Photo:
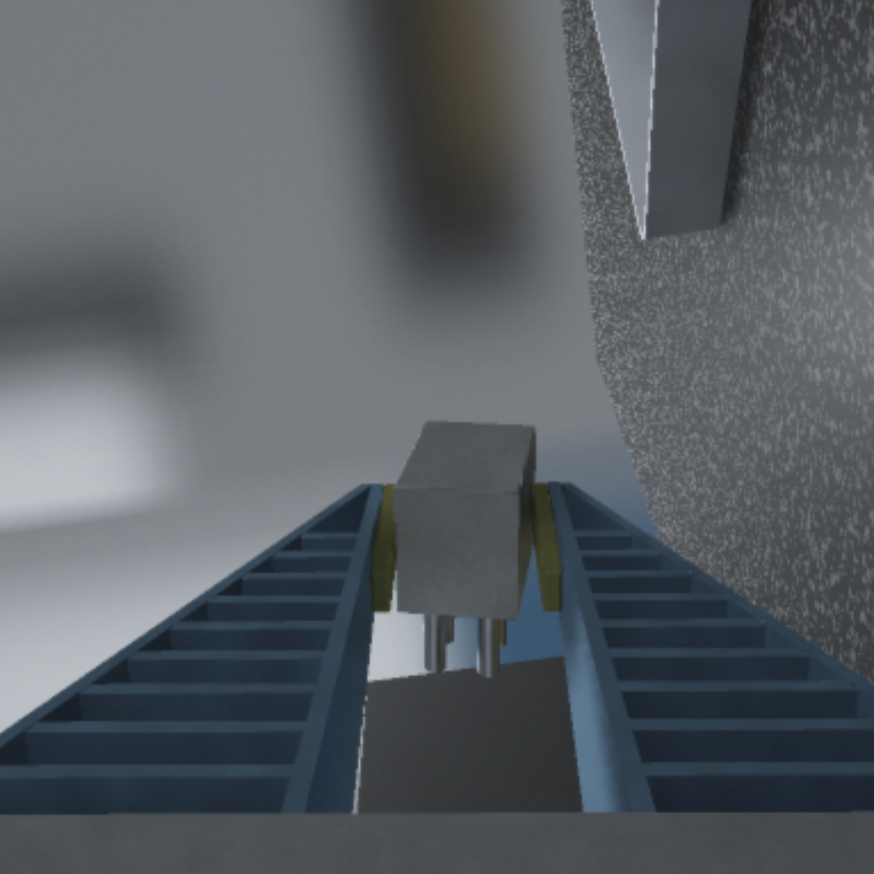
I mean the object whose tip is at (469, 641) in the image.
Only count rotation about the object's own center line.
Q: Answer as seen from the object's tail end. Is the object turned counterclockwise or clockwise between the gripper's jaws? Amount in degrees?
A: Clockwise, 8 degrees
